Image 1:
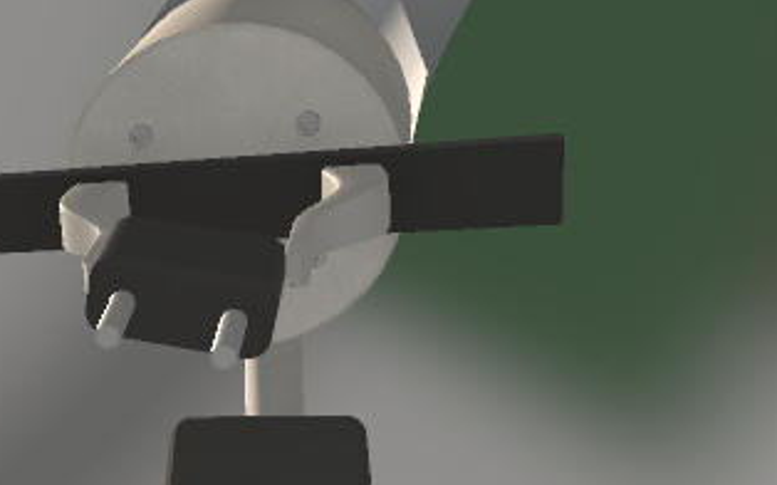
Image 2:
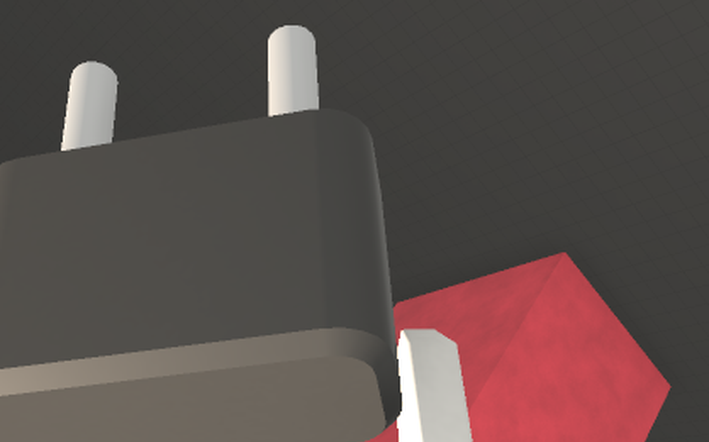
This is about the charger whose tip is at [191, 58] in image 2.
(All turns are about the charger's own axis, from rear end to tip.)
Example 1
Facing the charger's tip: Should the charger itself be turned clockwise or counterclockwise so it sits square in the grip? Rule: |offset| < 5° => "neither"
counterclockwise
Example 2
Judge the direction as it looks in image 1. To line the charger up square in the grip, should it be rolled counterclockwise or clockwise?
counterclockwise
